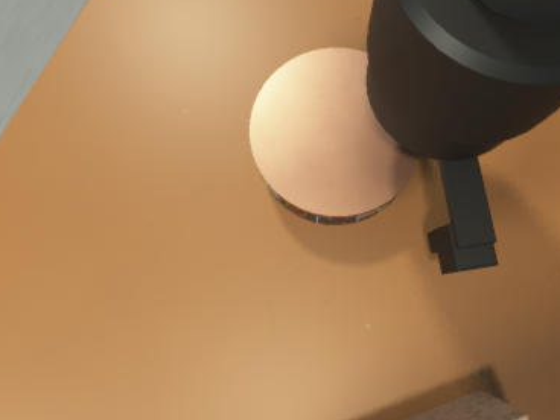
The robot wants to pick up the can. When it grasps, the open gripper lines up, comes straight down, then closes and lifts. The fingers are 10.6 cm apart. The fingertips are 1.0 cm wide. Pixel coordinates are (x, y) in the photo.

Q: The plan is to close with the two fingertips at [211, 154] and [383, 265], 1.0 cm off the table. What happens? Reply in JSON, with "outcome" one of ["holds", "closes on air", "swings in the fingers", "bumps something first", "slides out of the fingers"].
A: {"outcome": "slides out of the fingers"}
